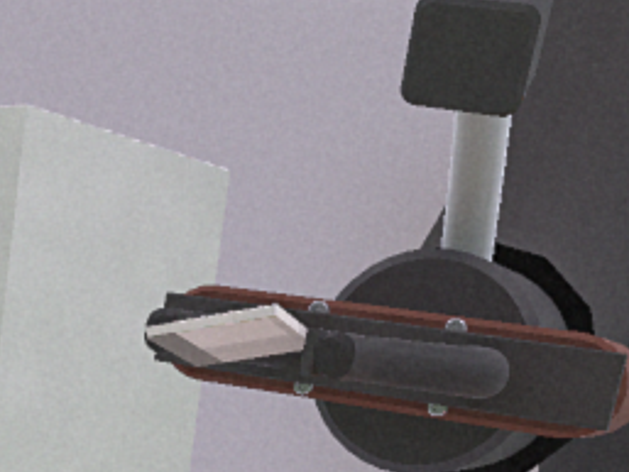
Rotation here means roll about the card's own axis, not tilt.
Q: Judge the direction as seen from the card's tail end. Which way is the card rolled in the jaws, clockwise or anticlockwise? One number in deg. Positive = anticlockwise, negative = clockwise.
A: -17.4

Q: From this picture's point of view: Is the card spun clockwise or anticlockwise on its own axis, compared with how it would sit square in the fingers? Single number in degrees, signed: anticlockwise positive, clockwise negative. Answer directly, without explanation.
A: +17.4

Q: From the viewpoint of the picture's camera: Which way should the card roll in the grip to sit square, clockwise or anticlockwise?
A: Clockwise

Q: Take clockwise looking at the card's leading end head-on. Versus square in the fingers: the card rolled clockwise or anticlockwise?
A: Anticlockwise
